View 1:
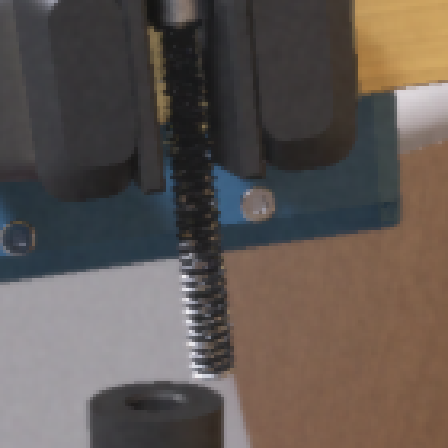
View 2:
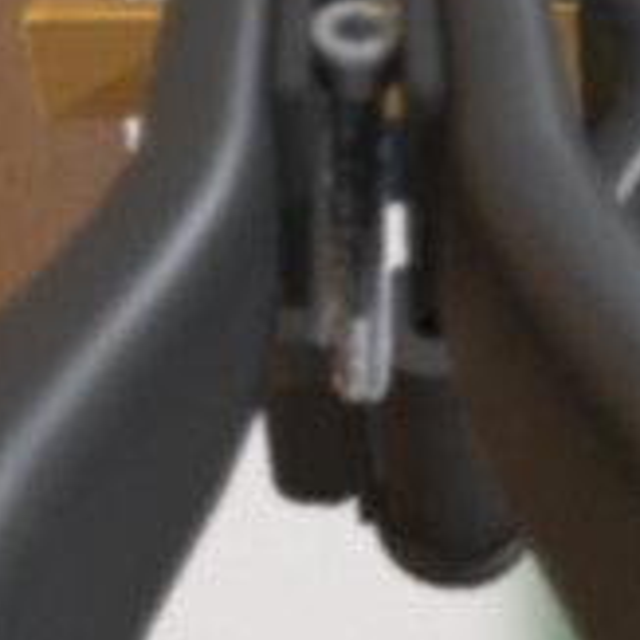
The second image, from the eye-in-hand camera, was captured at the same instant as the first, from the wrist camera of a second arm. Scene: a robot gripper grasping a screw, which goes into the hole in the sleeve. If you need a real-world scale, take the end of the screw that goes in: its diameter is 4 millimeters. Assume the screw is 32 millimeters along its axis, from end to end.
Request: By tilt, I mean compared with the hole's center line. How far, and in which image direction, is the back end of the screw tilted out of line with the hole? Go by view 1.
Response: 5° to the left
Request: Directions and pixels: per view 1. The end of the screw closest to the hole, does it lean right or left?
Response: It leans right.
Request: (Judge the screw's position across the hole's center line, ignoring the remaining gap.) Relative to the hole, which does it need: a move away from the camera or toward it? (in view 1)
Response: toward
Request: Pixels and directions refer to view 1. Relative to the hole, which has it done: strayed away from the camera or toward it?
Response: away
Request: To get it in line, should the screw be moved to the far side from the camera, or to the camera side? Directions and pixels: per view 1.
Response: To the camera side, 6.5 mm.
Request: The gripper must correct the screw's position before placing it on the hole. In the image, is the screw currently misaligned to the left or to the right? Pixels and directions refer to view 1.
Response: To the right
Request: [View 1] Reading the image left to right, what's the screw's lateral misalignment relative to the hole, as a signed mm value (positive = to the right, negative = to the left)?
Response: +4.9 mm
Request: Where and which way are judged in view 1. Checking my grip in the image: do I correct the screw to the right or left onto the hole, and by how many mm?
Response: Left, 4.9 mm
